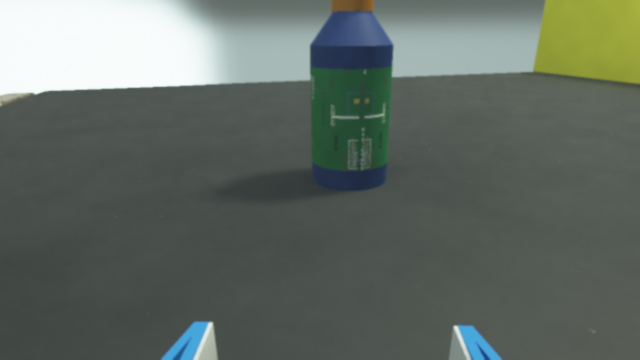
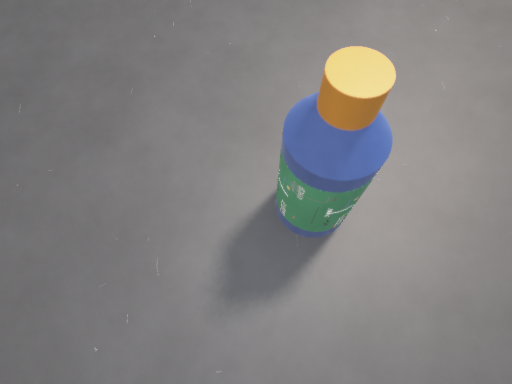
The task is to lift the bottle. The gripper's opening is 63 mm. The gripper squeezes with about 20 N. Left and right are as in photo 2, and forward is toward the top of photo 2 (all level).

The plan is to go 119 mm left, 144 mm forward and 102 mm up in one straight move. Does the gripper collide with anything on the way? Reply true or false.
false
